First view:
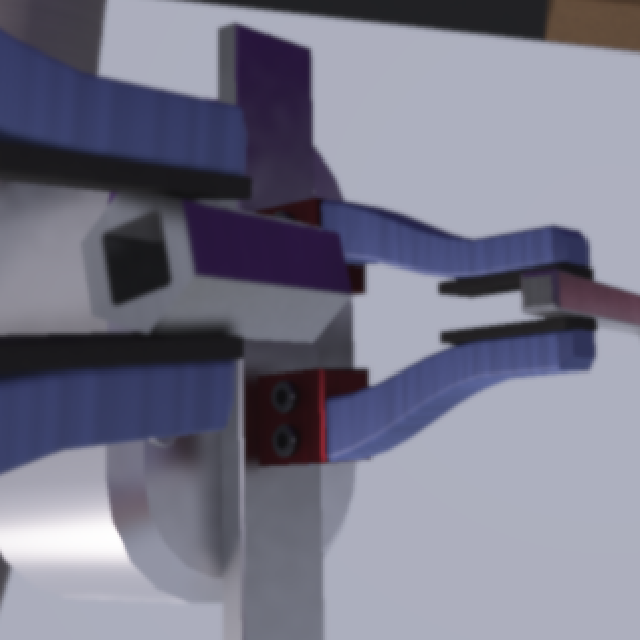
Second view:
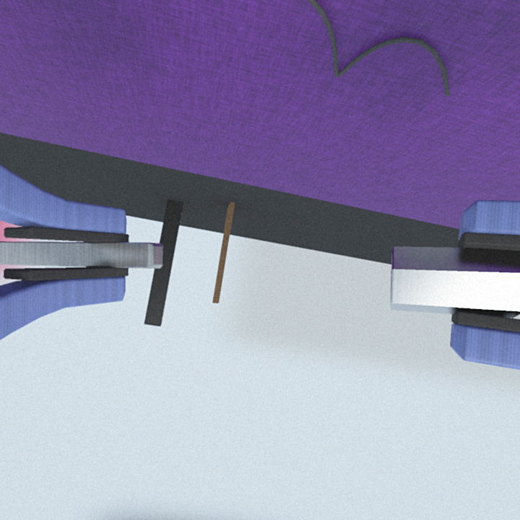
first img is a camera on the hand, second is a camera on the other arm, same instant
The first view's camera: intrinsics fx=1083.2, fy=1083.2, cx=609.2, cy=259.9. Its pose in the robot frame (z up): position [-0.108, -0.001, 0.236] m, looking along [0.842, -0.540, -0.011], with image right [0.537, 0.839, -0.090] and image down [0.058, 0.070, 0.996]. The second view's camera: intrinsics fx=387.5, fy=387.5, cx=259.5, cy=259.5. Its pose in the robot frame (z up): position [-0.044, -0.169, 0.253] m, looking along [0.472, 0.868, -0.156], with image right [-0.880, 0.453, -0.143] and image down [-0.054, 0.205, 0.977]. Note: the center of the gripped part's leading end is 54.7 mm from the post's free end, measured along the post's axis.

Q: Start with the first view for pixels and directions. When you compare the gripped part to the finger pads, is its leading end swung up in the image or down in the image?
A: Down
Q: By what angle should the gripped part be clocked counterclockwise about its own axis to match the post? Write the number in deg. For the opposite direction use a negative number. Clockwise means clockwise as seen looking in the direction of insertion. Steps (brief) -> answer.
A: Across its leading end, its midline runs from (291, 224) to (314, 339)
Matched to the post, that would run from (301, 221) to (304, 341)
So it's rolled about 11° counterclockwise
Final answer: -11
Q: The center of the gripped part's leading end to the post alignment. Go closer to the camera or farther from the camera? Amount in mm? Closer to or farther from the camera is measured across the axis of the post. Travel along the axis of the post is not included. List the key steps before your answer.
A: The first view: leading end at (302, 281), post at (538, 290)
The second view: leading end at (391, 278), post at (158, 255)
Let g be the gap along the axis, d the offset away from the first view's camera, and s the offset downward in the first view
s ≈ 4.8 mm
In the first view it looks 23.8 mm out along the axis: 0.4 g + 0.92 d - 0.03 s = 23.8
In the second view it looks 45.9 mm out along the axis: 0.87 g - 0.47 d - 0.14 s = 45.9
Solving: g = 54.7 mm, d = 2.2 mm
Final answer: 2.2 mm closer
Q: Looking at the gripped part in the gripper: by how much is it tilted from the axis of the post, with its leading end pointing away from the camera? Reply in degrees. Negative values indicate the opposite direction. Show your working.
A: If it were straight, the gripped part would be seen about 36° from end-on
It's seen about 38° from end-on
Its back end leans 38 - 36 = 2° farther from the camera, so its leading end points closer to the camera
Final answer: -2
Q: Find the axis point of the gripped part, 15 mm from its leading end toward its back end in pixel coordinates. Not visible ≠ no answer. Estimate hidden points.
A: (197, 266)
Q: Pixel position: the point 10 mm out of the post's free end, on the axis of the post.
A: (510, 284)
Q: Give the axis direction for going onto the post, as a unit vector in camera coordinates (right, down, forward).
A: [0.33, 0.12, 0.94]
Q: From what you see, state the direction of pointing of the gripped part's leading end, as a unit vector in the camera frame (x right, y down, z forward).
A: [0.38, 0.10, 0.92]
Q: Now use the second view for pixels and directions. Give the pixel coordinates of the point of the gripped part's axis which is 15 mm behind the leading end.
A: (473, 282)
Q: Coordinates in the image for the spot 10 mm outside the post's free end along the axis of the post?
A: (195, 256)
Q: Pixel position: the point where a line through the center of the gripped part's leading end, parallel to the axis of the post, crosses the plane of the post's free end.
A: (150, 271)
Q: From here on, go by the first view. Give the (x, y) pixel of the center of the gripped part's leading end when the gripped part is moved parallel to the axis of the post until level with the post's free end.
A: (517, 318)
